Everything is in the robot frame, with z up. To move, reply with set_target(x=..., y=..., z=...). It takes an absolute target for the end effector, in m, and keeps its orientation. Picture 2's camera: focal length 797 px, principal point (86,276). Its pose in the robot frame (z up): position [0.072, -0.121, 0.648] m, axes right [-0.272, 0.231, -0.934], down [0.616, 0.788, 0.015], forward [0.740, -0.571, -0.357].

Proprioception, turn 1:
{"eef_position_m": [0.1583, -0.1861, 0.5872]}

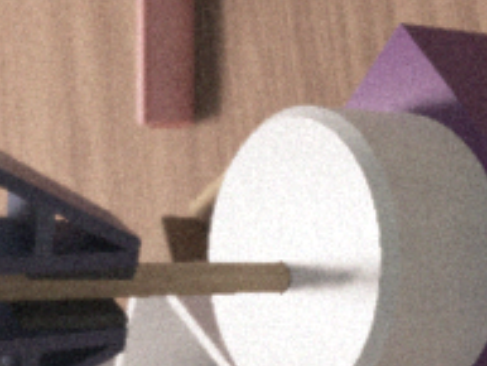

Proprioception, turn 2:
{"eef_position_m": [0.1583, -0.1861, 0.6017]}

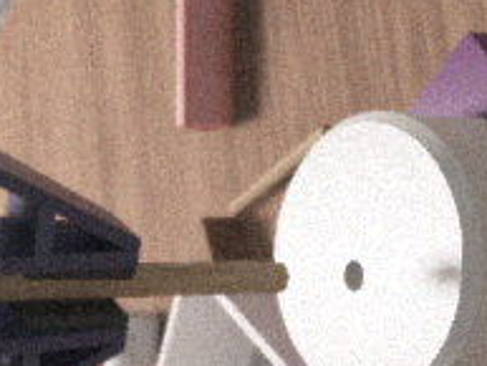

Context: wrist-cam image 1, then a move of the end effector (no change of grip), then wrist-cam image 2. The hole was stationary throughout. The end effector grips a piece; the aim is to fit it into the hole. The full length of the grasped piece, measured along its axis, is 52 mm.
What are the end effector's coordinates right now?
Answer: [0.1583, -0.1861, 0.6017]
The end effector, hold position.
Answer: set_target(x=0.1583, y=-0.1861, z=0.6017)
